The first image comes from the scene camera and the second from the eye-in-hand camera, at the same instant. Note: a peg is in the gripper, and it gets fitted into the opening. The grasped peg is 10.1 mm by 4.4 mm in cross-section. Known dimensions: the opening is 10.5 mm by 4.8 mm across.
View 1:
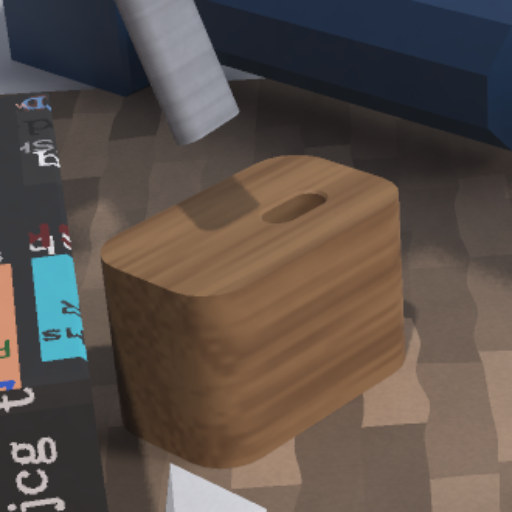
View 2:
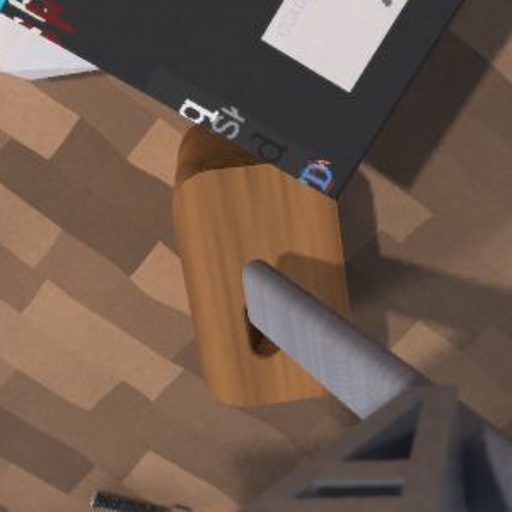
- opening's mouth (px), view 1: [293, 206]
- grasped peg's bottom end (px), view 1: [208, 127]
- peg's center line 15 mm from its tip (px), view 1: [162, 18]
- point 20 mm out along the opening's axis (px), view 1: [283, 67]
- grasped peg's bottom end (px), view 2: [260, 293]
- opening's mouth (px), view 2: [263, 328]
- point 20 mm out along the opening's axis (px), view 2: [266, 389]
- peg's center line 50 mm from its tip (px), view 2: [406, 409]
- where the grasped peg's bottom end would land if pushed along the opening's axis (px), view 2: [258, 249]
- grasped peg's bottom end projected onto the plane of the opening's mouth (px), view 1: [218, 241]

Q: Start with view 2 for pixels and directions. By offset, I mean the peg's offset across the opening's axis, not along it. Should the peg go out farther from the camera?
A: Yes

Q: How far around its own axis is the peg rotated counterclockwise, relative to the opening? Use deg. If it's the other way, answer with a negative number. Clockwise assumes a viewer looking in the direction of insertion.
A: -1

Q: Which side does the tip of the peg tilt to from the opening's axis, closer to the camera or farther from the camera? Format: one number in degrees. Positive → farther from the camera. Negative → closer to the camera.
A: +9

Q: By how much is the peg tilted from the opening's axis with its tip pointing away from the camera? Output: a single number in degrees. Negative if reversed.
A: +9

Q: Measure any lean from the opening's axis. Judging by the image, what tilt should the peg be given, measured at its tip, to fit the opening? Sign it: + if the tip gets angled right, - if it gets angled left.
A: 17°

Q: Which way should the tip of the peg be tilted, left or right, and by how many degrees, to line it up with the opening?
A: Right, 17 degrees
